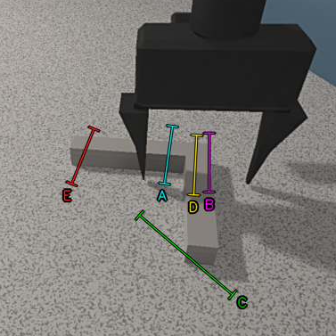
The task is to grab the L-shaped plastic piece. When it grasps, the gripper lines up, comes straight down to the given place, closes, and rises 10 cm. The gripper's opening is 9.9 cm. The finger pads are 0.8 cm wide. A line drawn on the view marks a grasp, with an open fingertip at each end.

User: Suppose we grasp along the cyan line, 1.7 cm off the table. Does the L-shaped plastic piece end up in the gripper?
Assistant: Yes.
